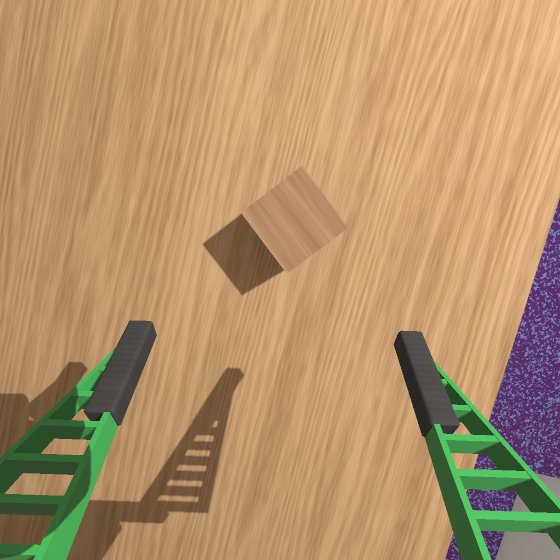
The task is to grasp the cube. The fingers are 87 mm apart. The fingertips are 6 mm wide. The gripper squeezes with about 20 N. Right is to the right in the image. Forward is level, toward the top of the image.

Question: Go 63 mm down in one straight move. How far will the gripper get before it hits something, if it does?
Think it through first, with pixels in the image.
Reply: Path of the gripper's tip: (275, 333) to (276, 304)
Height above the table: 107 mm to 44 mm
Nothing is in the way.
Answer: All the way
